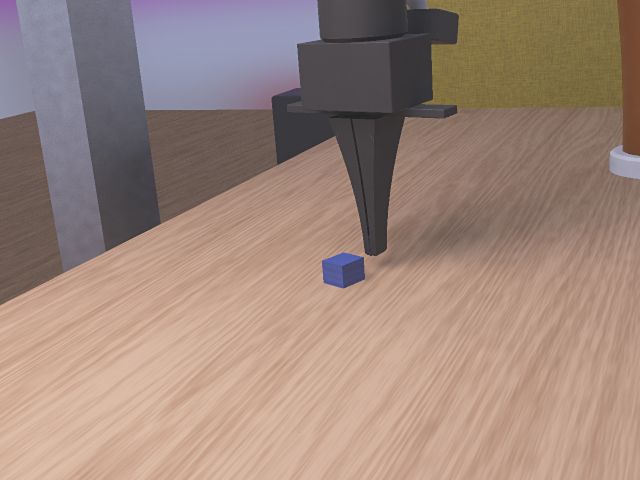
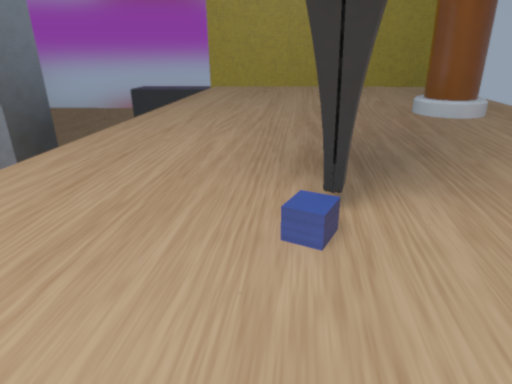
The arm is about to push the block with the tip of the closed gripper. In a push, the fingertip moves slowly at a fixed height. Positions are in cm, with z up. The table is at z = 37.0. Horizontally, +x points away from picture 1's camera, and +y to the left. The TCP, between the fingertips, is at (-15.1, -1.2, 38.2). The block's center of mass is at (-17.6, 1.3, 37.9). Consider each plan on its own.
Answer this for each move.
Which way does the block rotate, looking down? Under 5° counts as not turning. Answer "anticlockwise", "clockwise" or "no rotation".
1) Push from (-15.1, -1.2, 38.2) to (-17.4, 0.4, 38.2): clockwise
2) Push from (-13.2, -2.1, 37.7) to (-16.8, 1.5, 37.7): anticlockwise
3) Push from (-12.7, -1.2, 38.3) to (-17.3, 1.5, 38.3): anticlockwise
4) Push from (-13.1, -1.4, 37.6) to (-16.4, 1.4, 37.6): anticlockwise
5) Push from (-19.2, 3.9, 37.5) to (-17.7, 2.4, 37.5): clockwise
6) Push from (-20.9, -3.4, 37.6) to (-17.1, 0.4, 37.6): anticlockwise
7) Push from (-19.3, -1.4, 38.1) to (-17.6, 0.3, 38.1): anticlockwise
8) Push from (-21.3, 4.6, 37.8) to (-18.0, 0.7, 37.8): anticlockwise
